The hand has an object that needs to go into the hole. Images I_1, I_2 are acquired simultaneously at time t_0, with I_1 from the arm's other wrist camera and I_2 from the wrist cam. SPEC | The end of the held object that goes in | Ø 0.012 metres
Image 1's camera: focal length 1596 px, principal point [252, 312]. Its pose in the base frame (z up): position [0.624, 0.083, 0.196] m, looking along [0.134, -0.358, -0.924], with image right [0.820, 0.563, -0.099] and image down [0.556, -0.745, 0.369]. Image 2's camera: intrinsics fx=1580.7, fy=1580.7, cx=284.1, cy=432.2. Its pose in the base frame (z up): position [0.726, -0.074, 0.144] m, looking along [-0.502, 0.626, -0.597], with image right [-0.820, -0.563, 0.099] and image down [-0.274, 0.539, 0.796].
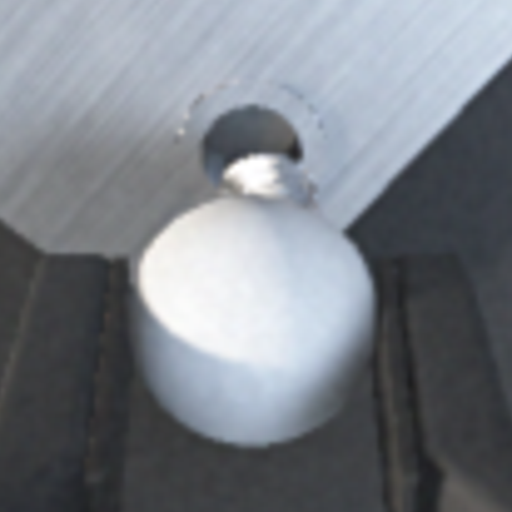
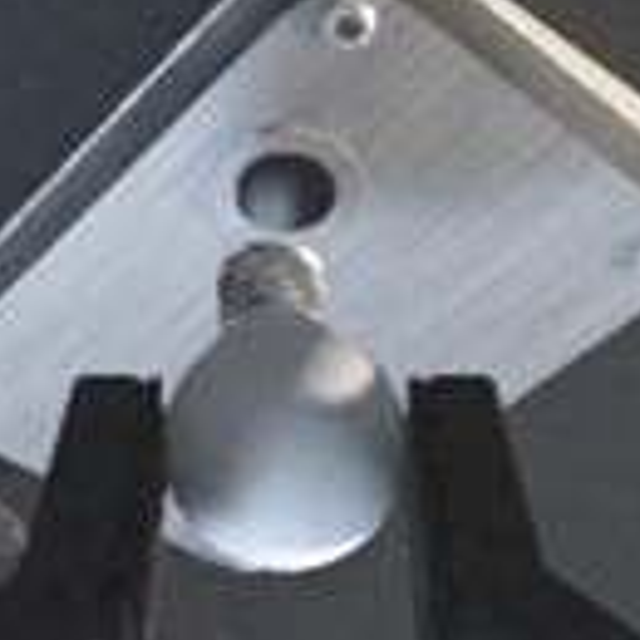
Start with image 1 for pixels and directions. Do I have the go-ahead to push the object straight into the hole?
Not yet. Tilt the object's rear end 4° right and 4° toward the camera, pivoting on its leading end. Shift the object 1.9 mm left. Then push it straight in.
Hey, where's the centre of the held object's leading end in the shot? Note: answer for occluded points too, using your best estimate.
[268, 199]
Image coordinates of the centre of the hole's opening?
[251, 153]
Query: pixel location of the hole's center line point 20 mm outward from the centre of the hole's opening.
[251, 218]
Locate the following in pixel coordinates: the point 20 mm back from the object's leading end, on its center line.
[256, 286]
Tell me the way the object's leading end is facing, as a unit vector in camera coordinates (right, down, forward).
[0.07, -0.51, 0.86]
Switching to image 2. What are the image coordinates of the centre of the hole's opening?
[285, 193]
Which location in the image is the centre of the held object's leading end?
[268, 277]
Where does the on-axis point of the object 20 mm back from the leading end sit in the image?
[280, 399]
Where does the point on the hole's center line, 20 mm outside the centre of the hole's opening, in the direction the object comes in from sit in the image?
[285, 310]
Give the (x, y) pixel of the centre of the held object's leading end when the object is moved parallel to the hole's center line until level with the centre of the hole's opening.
[269, 194]
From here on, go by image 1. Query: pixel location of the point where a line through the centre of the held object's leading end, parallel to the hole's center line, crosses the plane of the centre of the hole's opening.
[267, 153]
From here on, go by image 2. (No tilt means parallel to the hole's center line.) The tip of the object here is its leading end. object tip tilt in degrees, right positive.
-4
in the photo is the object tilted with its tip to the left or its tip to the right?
left
